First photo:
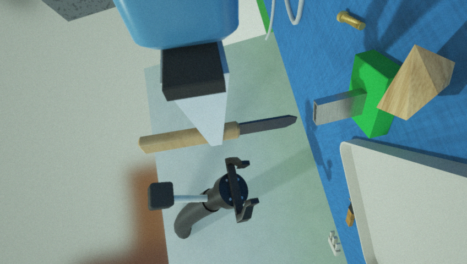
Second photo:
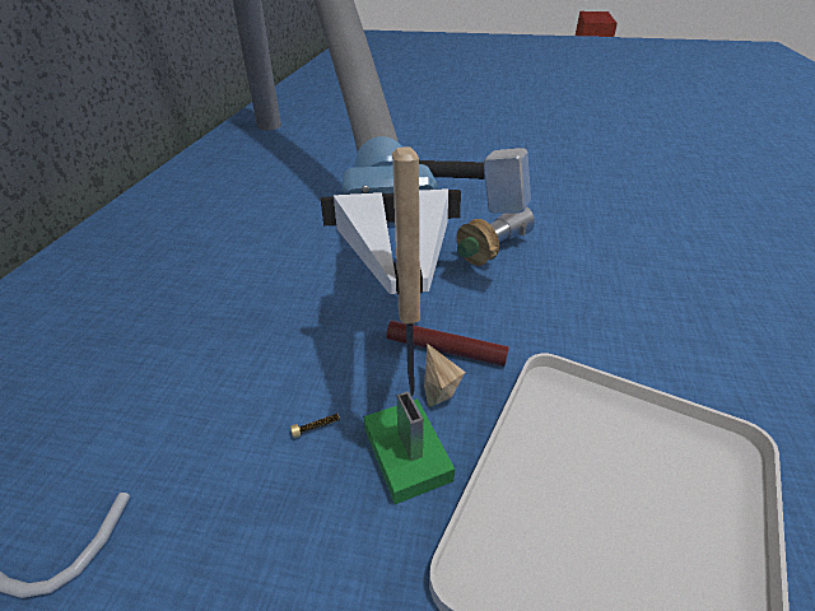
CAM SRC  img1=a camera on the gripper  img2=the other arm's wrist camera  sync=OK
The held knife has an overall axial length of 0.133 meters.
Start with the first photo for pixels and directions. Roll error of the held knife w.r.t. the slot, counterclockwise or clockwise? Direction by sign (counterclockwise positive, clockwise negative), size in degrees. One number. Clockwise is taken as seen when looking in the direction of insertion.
-16
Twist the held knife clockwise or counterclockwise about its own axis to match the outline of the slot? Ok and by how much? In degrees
counterclockwise, 16°
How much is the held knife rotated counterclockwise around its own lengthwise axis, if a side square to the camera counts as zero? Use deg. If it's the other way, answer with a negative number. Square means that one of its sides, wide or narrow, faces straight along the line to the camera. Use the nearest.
31
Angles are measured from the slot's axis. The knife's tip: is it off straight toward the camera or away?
Away, by 8°.
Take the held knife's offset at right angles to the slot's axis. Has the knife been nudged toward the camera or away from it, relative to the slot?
Away from it
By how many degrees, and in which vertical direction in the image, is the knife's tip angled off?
4° down
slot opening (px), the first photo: (314, 113)
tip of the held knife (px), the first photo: (296, 119)
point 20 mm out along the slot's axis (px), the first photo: (291, 118)
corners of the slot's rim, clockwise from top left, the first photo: (314, 102), (316, 105), (315, 123), (313, 119)
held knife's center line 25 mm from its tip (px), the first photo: (268, 124)
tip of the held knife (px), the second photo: (411, 391)
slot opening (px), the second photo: (409, 406)
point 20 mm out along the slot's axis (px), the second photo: (409, 384)
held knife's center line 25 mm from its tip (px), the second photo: (410, 356)
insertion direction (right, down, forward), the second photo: [0.01, 0.76, 0.65]
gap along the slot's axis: 16.3 mm
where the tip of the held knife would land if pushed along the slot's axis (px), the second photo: (411, 409)
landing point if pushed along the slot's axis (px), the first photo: (314, 115)
